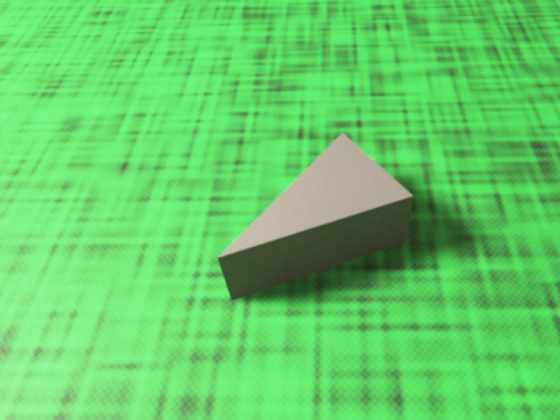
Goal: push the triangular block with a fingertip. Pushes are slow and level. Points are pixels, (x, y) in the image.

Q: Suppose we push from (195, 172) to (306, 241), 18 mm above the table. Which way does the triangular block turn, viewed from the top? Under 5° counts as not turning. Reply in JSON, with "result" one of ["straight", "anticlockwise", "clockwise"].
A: {"result": "anticlockwise"}
